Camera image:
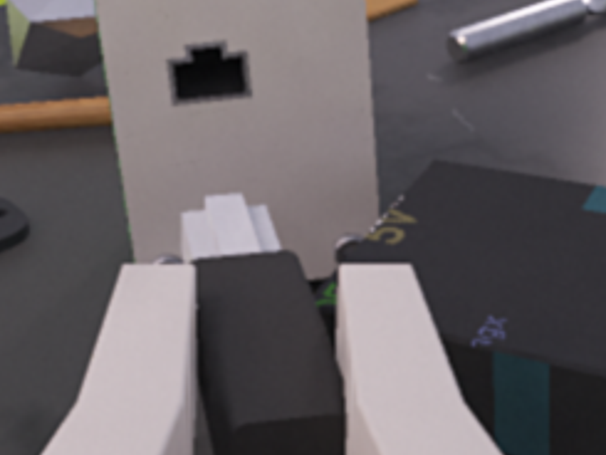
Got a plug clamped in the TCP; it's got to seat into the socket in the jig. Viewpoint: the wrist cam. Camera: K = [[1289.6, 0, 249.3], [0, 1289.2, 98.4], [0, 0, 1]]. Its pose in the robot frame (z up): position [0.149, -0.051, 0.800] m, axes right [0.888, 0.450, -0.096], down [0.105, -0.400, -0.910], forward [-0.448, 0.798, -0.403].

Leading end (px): (223, 228)
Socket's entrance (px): (209, 78)
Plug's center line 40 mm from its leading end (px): (278, 418)
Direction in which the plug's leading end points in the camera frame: [-0.17, -0.44, 0.88]
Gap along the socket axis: 42.7 mm
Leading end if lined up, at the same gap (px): (219, 198)
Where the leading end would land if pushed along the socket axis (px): (212, 104)
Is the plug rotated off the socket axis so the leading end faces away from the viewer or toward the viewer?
Toward
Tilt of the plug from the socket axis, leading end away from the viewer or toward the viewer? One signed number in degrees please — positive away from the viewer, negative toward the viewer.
-3
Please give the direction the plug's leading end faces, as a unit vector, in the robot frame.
[-0.59, 0.80, 0.06]
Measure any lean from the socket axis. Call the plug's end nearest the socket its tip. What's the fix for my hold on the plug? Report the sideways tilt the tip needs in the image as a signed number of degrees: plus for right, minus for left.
6°
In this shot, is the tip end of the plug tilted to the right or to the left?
It's tilted to the left.
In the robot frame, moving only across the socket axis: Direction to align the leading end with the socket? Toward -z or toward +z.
+z
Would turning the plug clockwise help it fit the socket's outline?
No.
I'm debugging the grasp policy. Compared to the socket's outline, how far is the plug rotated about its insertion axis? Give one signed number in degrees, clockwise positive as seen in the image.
6°
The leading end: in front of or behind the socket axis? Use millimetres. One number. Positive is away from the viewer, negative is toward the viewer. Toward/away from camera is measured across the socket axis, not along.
4.8
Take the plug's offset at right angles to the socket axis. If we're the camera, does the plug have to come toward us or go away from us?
toward us
